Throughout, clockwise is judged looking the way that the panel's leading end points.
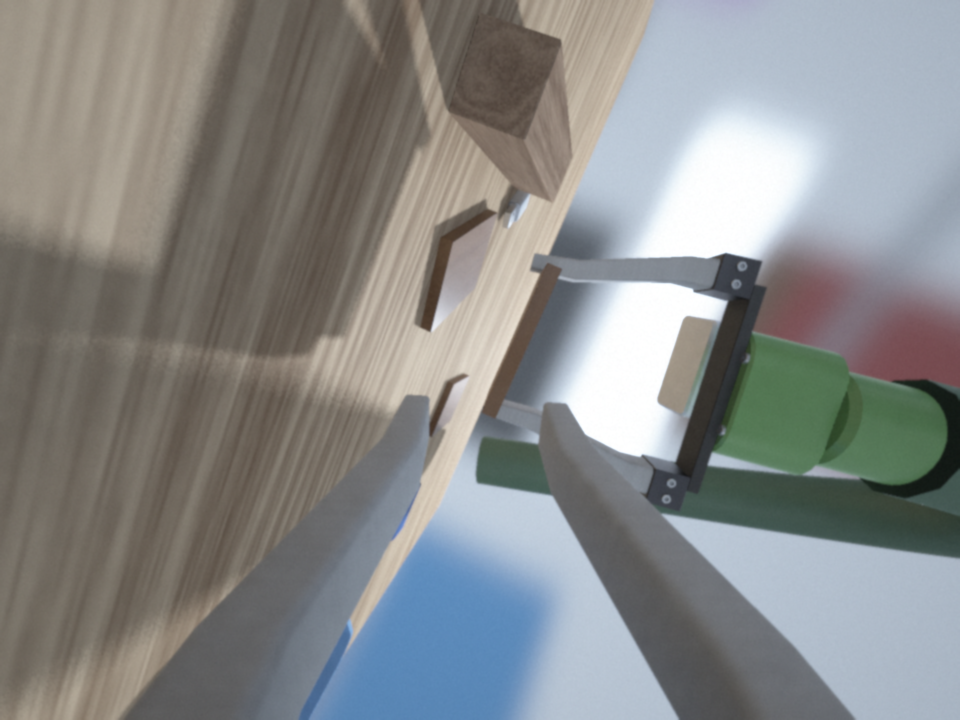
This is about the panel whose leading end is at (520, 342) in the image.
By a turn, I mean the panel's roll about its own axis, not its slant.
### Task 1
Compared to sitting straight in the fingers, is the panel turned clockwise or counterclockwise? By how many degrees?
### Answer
counterclockwise, 9 deg
